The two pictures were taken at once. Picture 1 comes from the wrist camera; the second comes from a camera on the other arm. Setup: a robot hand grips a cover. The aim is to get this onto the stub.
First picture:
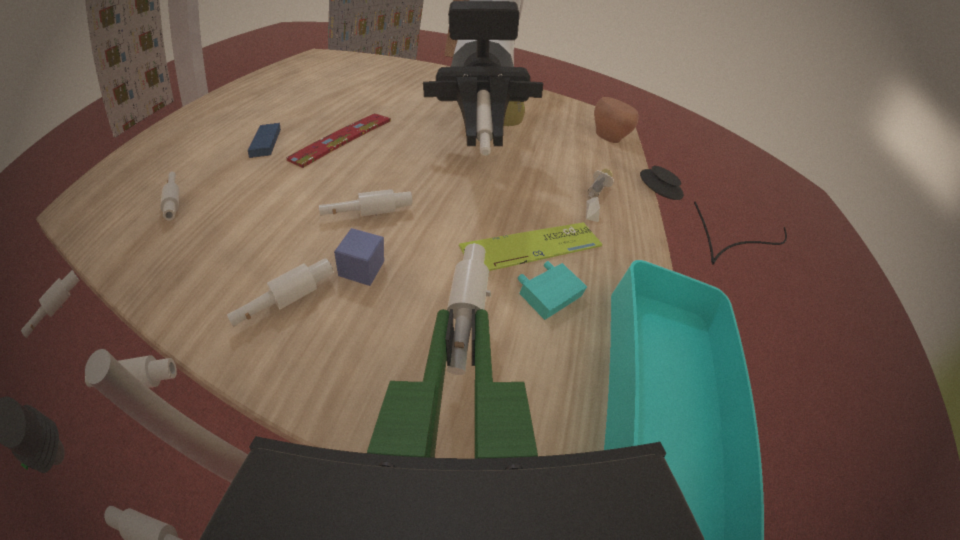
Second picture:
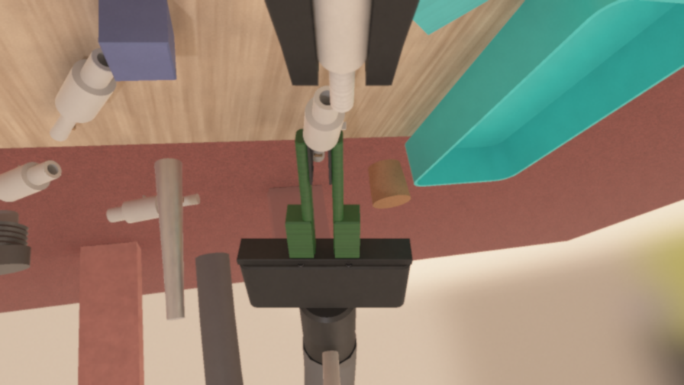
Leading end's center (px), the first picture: [475, 250]
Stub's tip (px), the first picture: [485, 152]
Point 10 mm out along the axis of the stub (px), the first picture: [485, 159]
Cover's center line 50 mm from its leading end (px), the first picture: [463, 321]
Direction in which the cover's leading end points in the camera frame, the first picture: [0.11, -0.77, 0.62]
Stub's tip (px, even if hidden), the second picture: [341, 104]
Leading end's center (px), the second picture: [327, 97]
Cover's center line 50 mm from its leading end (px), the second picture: [320, 138]
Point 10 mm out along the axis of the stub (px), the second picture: [341, 119]
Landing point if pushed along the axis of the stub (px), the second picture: [322, 7]
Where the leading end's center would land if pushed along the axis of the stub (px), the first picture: [475, 195]

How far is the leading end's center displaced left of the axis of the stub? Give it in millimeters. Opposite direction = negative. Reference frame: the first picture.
6.9

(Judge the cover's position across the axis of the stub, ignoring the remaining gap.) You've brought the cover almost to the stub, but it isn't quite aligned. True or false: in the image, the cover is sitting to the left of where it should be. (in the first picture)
True

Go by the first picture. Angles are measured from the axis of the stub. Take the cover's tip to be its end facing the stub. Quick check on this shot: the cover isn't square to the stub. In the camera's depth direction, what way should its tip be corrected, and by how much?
Away from the camera, 4°

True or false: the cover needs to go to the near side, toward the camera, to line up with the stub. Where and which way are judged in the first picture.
True

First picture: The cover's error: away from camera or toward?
Away from the camera.

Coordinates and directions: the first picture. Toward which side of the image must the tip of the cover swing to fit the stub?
Left

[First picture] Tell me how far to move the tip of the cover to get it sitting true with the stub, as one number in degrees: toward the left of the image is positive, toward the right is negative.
7°

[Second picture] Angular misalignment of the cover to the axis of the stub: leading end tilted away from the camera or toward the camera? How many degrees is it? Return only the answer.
Toward, 4°

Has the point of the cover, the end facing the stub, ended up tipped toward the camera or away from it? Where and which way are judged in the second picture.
Toward the camera
